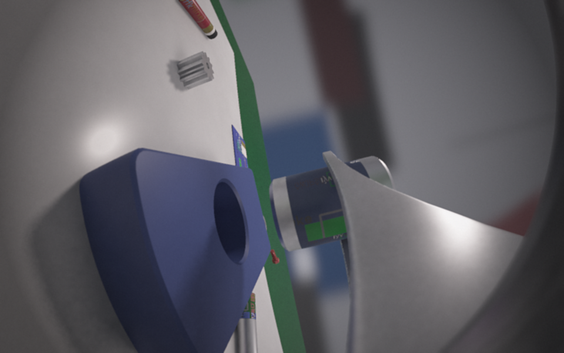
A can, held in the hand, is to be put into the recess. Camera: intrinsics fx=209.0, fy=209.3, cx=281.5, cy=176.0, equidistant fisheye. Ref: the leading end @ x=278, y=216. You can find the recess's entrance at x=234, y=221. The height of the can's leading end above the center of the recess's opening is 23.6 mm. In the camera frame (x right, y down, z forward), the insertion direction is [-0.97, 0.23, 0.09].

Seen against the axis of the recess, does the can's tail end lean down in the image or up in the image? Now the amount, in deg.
0 degrees
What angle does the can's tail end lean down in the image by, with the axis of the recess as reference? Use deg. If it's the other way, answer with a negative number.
0
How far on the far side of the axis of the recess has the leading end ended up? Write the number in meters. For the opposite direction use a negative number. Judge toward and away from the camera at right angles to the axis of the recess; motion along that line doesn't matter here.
-0.002
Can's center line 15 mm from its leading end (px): x=308, y=209
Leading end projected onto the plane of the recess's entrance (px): x=233, y=224
